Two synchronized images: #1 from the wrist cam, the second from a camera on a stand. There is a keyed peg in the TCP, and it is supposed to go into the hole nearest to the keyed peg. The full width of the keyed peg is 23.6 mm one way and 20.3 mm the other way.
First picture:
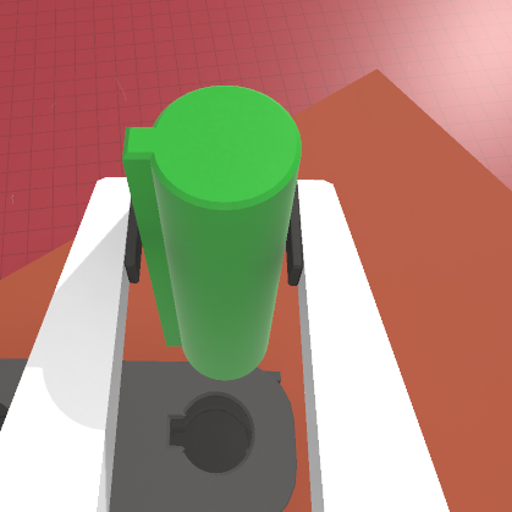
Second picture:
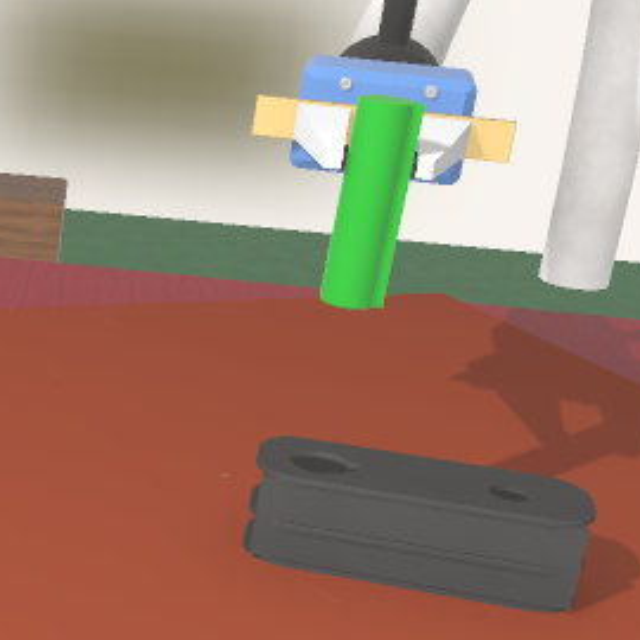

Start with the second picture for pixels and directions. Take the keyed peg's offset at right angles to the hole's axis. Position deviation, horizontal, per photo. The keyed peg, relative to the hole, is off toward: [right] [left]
Left

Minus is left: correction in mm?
1.3 mm

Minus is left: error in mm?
-1.3 mm

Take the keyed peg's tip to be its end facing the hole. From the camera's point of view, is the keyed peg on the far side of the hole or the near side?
The near side

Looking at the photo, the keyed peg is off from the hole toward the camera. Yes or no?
Yes

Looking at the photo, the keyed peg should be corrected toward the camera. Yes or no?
No
